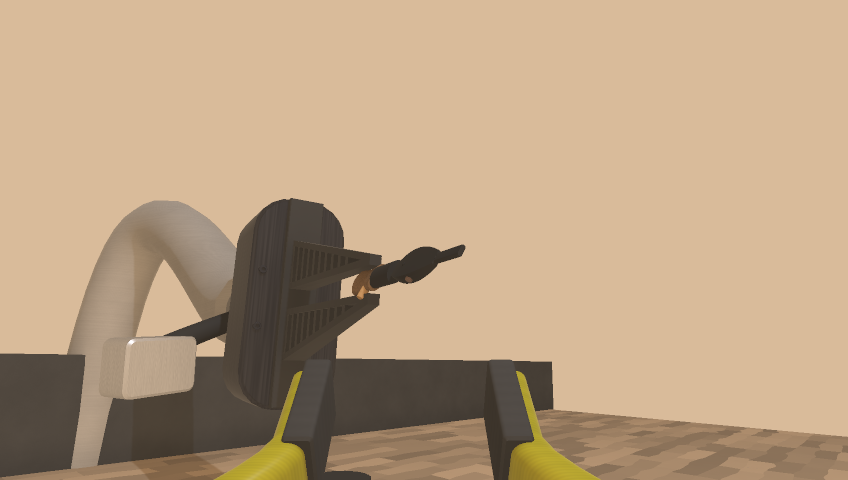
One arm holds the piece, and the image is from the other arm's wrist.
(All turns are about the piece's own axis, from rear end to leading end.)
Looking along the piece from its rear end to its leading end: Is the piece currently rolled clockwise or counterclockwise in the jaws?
Counterclockwise
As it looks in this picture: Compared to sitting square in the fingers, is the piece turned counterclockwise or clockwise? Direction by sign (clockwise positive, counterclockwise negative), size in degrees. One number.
29
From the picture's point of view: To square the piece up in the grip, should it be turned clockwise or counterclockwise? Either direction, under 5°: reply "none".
Counterclockwise
